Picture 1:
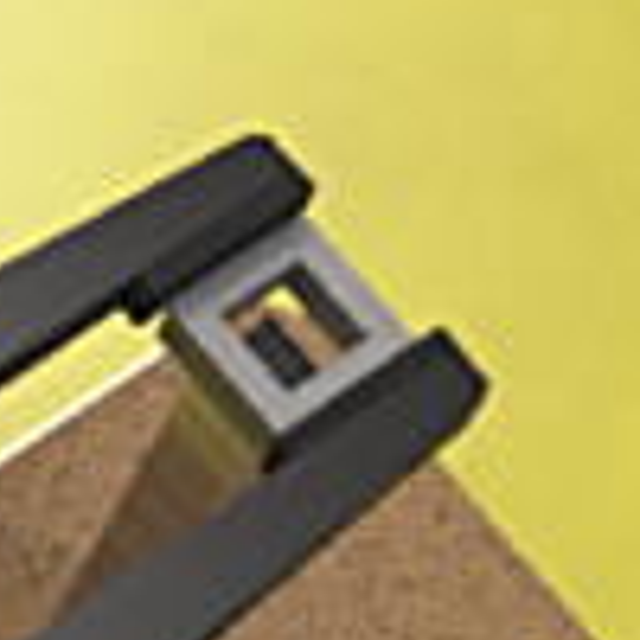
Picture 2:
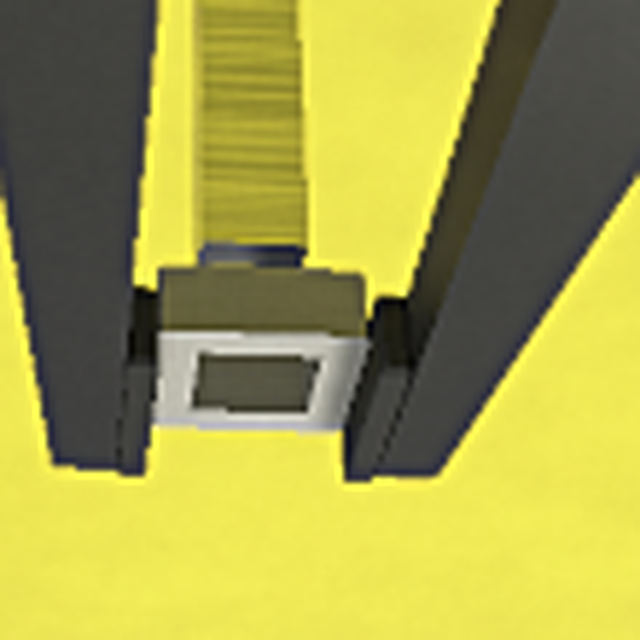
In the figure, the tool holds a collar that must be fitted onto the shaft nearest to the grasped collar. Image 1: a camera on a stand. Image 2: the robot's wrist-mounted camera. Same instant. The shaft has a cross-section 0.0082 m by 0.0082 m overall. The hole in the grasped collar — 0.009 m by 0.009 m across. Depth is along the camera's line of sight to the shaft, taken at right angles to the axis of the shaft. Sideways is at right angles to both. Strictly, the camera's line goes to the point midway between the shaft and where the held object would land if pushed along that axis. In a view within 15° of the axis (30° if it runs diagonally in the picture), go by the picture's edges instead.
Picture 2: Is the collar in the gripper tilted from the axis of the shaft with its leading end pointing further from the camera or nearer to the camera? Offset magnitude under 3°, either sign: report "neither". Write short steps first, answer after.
Leading end at (252, 317)
10 mm back along its center line: (255, 434)
If it were straight, that would be at (254, 434)
The difference has a component of 0.1 px further from the camera
At about 6.13 px/mm, that's 0.1 / 6.13 = 0.0 mm
Its tail end leans asin(0.0 / 10) = 0° that way
=> neither

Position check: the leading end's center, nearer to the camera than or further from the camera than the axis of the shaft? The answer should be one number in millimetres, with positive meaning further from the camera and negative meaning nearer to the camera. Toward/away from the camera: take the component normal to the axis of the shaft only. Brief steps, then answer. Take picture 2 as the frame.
Picture 2: leading end at (252, 317), shaft at (249, 272)
Picture 1: leading end at (277, 354), shaft at (266, 375)
Let g be the gap along the axis, d the offset away from picture 2's camera, and s the offset to the right in picture 2
s ≈ 0.2 mm
In picture 2 it looks 3.4 mm out along the axis: 0.85 g + 0.52 d = 3.4
In picture 1 it looks 2.0 mm out along the axis: 0.47 g + 0.85 d + 0.24 s = 2.0
Solving: g = 3.9 mm, d = 0.1 mm
=> 0.1
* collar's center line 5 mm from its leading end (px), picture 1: (291, 329)
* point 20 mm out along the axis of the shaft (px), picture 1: (326, 276)
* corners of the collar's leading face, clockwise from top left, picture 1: (150, 333), (286, 242), (404, 374), (267, 468)
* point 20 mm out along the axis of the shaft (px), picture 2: (253, 509)
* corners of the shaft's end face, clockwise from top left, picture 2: (200, 241), (309, 246), (296, 301), (192, 297)
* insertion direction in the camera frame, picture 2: [0.03, -0.91, 0.42]
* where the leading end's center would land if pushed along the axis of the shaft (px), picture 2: (251, 273)
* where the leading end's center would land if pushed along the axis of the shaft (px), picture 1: (266, 372)
